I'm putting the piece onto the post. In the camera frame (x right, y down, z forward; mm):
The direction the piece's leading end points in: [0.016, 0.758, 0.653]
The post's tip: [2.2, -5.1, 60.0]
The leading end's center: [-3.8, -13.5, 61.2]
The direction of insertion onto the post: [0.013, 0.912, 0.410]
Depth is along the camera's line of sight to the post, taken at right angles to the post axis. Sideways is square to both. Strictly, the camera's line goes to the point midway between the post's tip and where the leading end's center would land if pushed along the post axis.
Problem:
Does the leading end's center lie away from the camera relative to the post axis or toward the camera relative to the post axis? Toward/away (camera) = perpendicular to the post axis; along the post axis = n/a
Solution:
Away

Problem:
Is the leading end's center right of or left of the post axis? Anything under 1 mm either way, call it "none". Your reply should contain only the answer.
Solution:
Left

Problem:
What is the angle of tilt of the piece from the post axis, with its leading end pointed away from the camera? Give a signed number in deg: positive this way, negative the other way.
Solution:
17
